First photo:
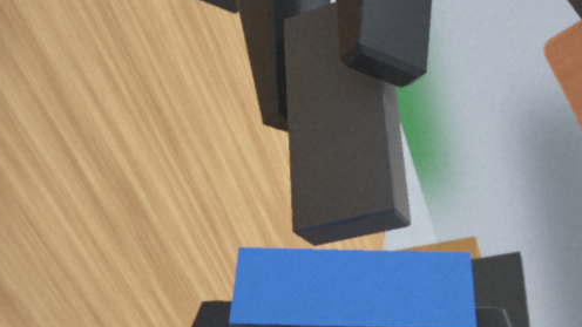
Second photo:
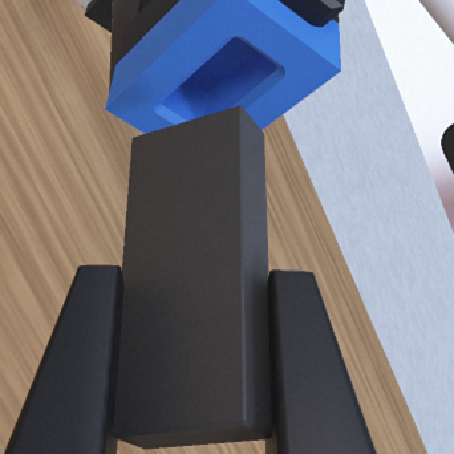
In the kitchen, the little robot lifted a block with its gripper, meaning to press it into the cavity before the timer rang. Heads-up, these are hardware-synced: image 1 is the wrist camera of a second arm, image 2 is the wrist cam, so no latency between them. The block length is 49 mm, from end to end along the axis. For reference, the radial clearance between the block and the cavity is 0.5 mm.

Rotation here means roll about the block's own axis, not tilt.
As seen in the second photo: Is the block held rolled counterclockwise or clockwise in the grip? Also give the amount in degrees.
Counterclockwise, 29.1°
